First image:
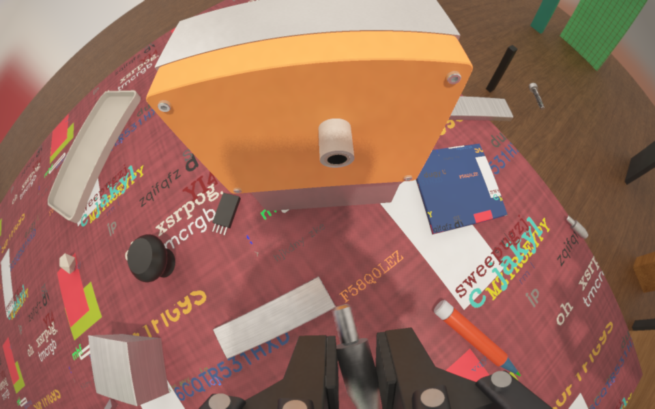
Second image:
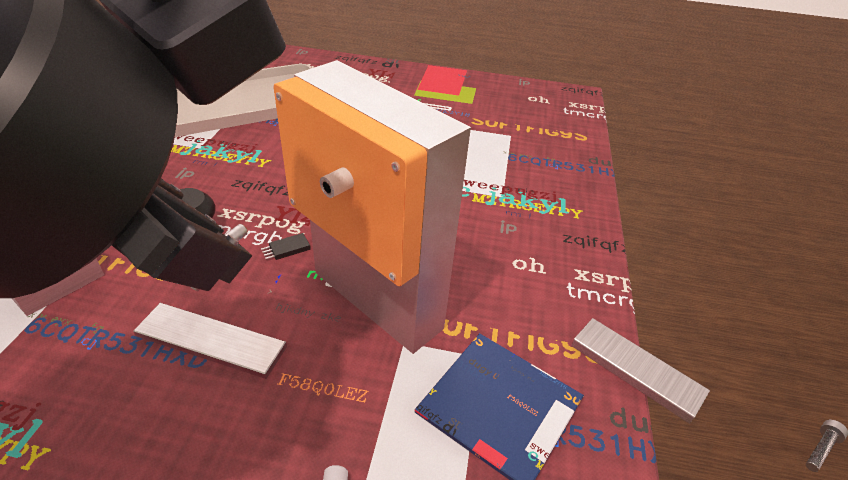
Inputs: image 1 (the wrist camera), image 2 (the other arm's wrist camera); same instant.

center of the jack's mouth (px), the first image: [337, 159]
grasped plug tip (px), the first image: [340, 305]
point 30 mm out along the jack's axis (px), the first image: [344, 256]
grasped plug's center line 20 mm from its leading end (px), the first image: [359, 372]
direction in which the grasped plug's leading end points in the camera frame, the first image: [-0.25, -0.91, 0.32]
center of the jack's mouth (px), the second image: [326, 187]
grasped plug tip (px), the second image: [244, 228]
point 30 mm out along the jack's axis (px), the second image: [272, 214]
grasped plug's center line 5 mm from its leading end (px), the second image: [235, 234]
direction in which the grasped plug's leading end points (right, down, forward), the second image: [0.53, -0.55, 0.64]
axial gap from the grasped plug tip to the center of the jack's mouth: 43.3 mm
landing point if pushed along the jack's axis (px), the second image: [324, 188]
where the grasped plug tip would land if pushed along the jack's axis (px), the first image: [331, 162]

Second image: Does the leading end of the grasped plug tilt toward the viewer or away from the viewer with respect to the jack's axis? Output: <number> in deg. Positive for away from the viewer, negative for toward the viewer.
+8

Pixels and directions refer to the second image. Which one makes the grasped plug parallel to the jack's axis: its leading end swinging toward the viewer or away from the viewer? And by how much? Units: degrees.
8° toward

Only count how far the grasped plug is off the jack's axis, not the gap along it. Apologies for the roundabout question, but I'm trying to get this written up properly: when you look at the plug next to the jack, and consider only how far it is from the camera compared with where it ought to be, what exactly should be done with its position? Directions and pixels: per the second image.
Move it closer to the camera

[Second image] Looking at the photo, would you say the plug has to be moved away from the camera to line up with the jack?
No

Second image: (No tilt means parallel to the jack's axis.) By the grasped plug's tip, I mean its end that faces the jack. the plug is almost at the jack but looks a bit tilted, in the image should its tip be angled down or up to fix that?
its tip should be angled down.

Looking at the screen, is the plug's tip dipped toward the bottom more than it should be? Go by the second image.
No

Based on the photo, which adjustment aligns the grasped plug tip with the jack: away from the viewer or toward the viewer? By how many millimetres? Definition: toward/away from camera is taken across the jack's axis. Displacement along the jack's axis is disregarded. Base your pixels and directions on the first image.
1.5 mm toward
